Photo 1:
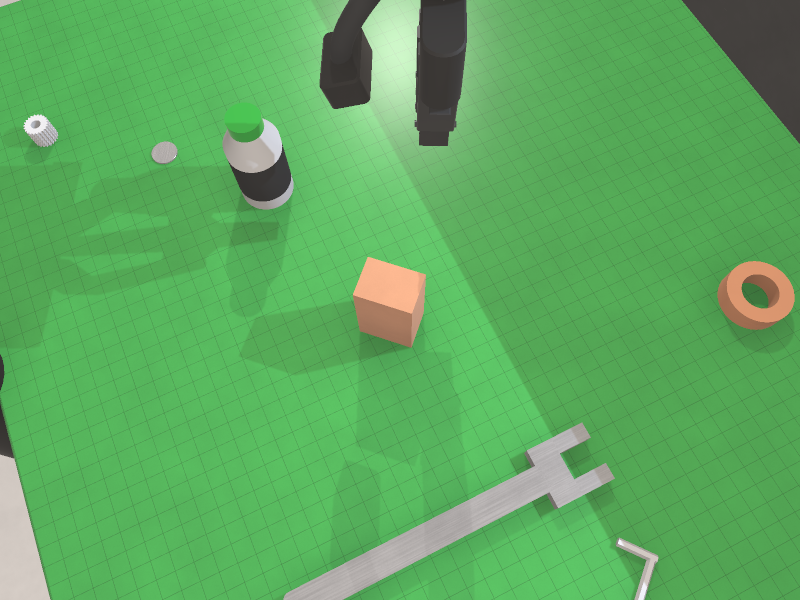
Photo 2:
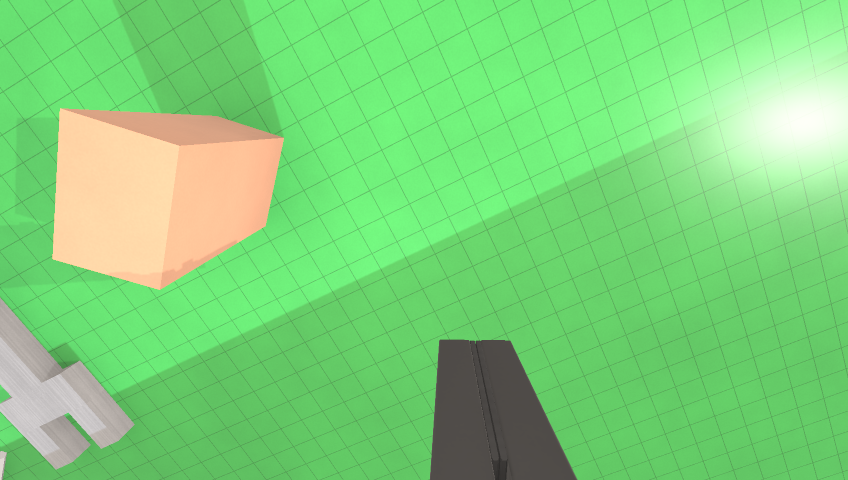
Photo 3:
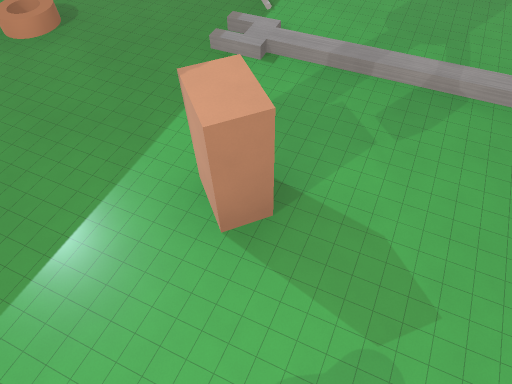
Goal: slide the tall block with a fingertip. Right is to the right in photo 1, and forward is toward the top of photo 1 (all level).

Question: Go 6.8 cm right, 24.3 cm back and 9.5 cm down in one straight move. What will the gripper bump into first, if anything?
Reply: Nothing
